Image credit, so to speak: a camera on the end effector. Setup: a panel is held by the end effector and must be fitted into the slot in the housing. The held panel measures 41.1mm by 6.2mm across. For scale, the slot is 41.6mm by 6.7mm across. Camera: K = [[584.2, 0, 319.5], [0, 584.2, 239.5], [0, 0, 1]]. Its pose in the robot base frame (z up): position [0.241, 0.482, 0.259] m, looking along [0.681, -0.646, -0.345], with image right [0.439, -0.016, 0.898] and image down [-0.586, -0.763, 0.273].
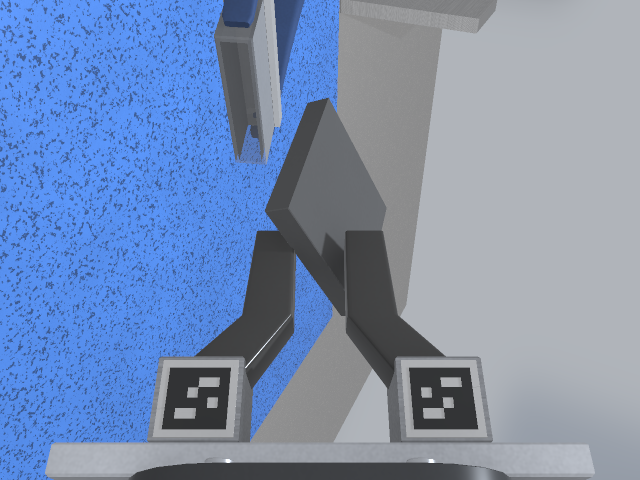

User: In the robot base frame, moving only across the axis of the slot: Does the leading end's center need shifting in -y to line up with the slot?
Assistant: no
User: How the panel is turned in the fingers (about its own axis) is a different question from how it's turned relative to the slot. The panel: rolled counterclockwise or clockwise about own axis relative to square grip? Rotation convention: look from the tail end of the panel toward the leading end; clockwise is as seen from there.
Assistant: counterclockwise
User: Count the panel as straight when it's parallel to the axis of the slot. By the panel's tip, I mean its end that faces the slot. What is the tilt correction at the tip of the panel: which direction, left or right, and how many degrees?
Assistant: Left, 8.3°
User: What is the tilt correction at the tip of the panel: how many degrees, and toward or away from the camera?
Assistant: 2.5° toward the camera
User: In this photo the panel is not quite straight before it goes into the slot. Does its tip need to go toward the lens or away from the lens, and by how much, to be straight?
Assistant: Toward the lens, 2.5°
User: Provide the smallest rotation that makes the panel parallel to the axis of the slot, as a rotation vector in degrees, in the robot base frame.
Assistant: [-1, 7, 4]
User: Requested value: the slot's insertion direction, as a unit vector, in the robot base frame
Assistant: [0.91, 0.26, -0.33]
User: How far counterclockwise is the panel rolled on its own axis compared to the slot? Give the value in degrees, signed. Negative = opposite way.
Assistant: 26.8
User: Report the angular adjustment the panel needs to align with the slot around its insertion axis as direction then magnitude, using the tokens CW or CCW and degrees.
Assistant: CW 26.8
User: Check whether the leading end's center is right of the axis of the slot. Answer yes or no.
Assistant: yes
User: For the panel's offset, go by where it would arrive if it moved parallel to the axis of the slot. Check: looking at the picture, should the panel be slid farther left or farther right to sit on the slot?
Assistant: Farther left
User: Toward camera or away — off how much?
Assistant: 7.5 mm away from the camera.
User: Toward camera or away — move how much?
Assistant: 7.5 mm toward the camera.
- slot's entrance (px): x=243, y=108
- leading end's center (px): x=350, y=158
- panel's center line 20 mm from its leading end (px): x=334, y=211
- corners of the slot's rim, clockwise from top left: x=219, y=41, x=247, y=43, x=261, y=162, x=239, y=160
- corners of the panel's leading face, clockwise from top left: x=307, y=102, x=328, y=97, x=386, y=207, x=367, y=210
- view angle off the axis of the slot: 44.7°
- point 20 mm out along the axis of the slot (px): x=228, y=164
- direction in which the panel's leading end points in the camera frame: [0.23, -0.76, 0.60]
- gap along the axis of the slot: 3.9 mm
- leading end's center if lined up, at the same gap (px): x=240, y=119
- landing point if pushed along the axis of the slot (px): x=351, y=148
